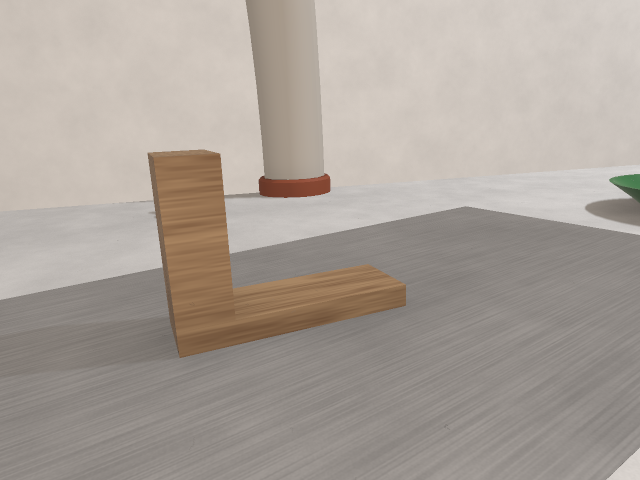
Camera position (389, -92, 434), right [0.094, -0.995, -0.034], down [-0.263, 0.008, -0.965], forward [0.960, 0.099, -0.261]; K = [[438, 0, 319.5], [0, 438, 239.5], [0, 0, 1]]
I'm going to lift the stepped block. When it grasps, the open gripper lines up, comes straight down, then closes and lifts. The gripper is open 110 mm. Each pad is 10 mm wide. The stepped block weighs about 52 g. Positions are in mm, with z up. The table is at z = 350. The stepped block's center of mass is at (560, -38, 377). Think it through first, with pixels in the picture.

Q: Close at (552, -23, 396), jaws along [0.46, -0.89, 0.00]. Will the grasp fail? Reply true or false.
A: Open fingertips: (28, 244) and (318, 211)
Their height above the table: 46 mm
Way in: clear.
The fingers overlap it by 29 mm from their tips.
Width at the pads: 22 mm
Once gripped, the pads press on it head-on.
Weight: about 52 g
Center of mass: (236, 266), 17 mm horizontally from the middle of where it's gripped
The pads can hold that.
Answer: false
